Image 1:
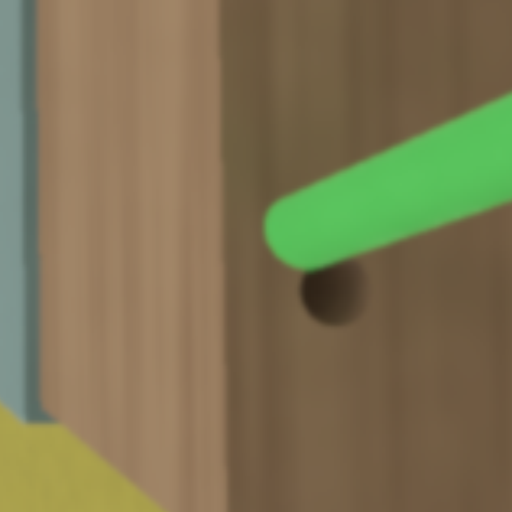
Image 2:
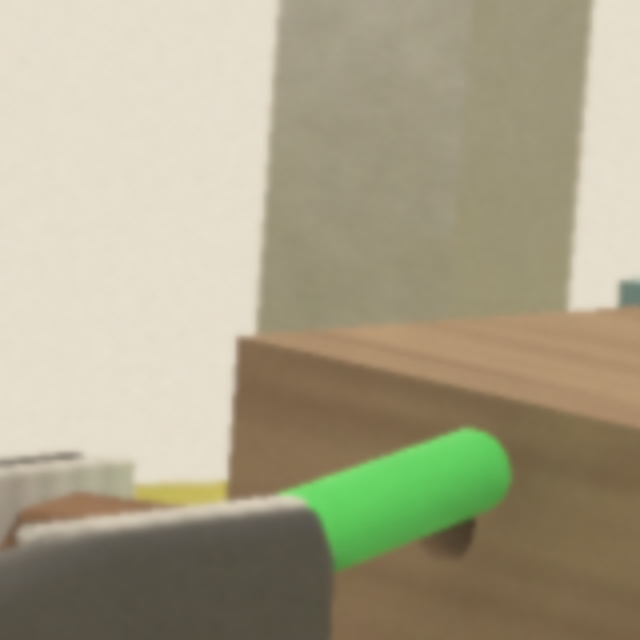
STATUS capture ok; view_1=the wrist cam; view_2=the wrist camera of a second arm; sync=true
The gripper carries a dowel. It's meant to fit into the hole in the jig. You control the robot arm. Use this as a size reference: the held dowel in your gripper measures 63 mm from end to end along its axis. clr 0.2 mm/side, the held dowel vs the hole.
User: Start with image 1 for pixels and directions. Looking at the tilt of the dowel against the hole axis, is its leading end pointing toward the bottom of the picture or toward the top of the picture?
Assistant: down
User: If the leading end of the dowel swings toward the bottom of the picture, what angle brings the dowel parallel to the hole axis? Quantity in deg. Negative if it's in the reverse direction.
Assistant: -19.3
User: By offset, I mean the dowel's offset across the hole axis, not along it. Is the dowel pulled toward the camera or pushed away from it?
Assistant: pulled
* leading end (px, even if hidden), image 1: (298, 233)
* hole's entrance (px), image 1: (335, 290)
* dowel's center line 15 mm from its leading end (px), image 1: (391, 196)
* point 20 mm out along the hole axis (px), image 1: (478, 340)
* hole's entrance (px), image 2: (443, 519)
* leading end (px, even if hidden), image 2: (473, 470)
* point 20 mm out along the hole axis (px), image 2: (259, 544)
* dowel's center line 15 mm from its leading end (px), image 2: (392, 501)
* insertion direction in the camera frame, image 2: [0.70, -0.05, 0.71]
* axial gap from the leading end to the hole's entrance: 3.3 mm
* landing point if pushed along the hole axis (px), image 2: (502, 467)
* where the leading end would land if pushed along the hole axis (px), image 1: (279, 228)
